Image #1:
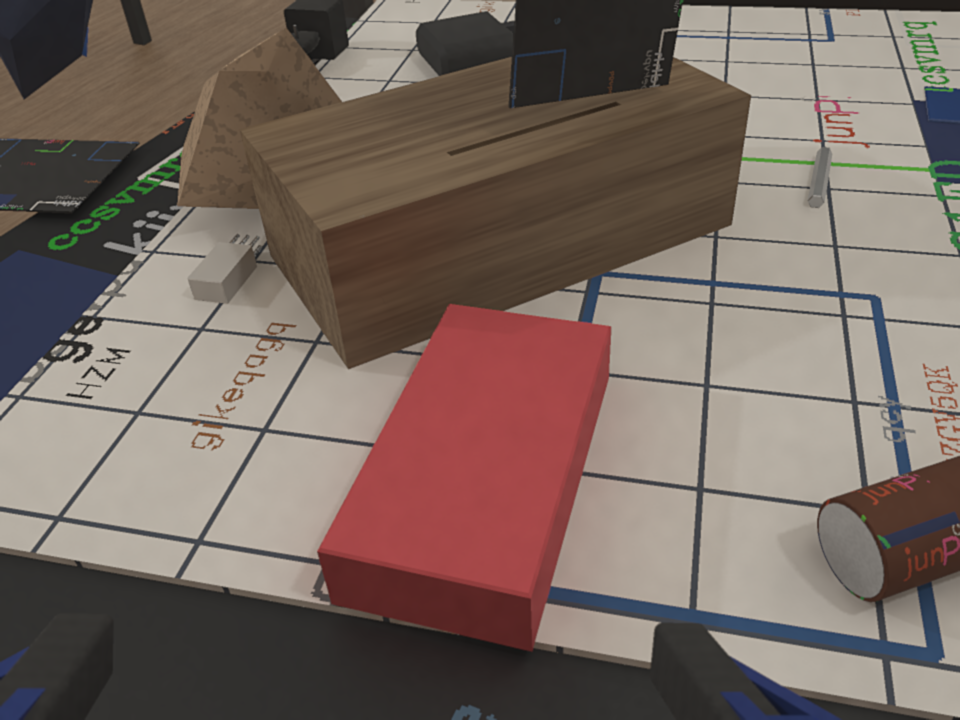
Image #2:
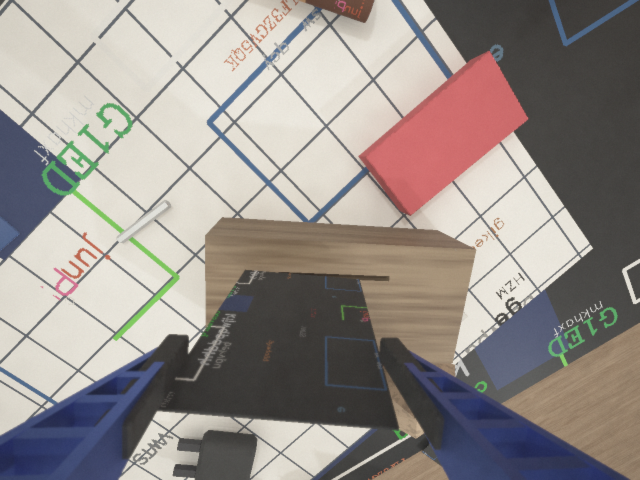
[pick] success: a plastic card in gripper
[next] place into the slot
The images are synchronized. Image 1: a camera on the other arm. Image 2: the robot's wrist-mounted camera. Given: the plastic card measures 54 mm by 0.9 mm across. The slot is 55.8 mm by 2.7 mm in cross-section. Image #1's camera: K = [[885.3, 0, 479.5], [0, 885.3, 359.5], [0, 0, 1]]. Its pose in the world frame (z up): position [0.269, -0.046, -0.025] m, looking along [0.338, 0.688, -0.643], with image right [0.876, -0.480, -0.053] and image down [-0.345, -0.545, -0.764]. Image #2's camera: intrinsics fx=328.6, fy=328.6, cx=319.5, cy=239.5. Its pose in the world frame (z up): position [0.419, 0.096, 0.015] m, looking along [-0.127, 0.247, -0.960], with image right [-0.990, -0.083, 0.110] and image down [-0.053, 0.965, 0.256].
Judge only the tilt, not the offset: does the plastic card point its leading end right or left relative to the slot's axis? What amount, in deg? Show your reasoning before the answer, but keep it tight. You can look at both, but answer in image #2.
Leading end at [302, 275]
50 mm back along its center line: [292, 331]
If it were straight, that would be at [311, 330]
The difference has a component of 19.0 px left
At about 3.1 px/mm, that's 19.0 / 3.1 = 6.1 mm
Its back end leans asin(6.1 / 50) = 7° that way, so its leading end points right
Final answer: right, 7°
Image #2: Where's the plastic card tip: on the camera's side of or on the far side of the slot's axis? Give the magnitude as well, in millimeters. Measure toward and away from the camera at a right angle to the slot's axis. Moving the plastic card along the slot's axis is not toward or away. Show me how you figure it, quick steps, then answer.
Image #2: leading end at [302, 275], slot at [335, 276]
Image #1: leading end at [591, 96], slot at [536, 127]
Let g be the gap along the axis, d the offset away from image #2's camera, and s the offset to the right in image #2
s ≈ -14.9 mm
In image #2 it looks -6.6 mm out along the axis: 0.39 g + 0.91 d + 0.11 s = -6.6
In image #1 it looks 8.1 mm out along the axis: 0.9 g + 0.27 d - 0.34 s = 8.1
Solving: g = 5.7 mm, d = -7.9 mm
Final answer: camera's side, 7.9 mm
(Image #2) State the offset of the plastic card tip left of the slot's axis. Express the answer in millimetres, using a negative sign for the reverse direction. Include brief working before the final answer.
Leading end at [302, 275], slot at [335, 276]
Gap along the axis ≈ 5.8 mm
Pushed straight in, it lands at [301, 271]
Its miss has a component of 30.4 px left
Scale that way ≈ 2.04 px/mm
Offset = 30.4 / 2.04 = 14.9 mm
Final answer: 14.9
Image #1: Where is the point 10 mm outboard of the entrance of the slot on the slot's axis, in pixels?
[536, 93]
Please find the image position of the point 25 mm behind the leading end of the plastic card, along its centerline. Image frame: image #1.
[603, 3]
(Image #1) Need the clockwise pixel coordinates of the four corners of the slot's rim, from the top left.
[446, 152], [616, 101], [621, 104], [451, 156]
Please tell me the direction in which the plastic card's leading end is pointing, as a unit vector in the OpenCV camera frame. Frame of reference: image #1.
[-0.05, 0.81, 0.58]
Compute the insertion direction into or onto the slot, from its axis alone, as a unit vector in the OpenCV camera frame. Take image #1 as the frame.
[0.05, 0.76, 0.64]
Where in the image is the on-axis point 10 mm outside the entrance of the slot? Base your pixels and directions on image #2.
[338, 284]
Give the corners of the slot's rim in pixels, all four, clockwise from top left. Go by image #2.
[278, 271], [389, 276], [389, 281], [278, 277]
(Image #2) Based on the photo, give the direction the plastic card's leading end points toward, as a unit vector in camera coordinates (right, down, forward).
[0.02, -0.26, 0.96]
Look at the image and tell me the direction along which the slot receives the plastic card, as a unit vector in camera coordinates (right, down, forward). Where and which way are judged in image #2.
[-0.11, -0.26, 0.96]
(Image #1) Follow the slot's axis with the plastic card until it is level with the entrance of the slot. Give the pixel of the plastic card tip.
[591, 115]
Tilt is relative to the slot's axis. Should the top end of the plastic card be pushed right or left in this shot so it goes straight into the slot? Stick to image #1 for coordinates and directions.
Left.
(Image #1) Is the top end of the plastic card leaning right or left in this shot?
Right.
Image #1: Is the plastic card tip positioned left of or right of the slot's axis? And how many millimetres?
right, 15.3 mm
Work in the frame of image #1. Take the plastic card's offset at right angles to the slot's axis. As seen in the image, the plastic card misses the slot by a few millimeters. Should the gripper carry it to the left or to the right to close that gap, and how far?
To the left, 15.3 mm
